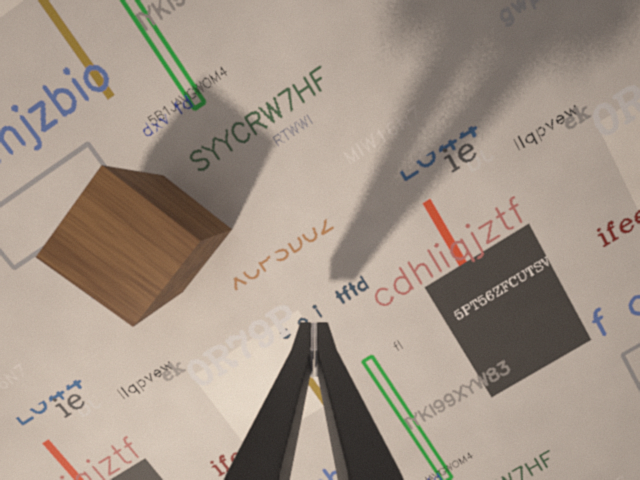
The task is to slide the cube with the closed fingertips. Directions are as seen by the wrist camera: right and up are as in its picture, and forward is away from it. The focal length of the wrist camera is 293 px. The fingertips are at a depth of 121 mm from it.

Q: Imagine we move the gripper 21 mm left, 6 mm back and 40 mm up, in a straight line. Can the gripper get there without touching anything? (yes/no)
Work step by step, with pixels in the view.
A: Path of the gripper's tip: [314, 333] to [260, 237]
Height above the table: 23 mm to 23 mm
Nothing is in the way.
Answer: yes

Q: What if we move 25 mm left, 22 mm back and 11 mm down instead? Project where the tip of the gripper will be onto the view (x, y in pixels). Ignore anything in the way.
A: [237, 387]

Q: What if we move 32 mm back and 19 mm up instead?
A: [311, 306]

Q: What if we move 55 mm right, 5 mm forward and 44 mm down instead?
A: [442, 432]
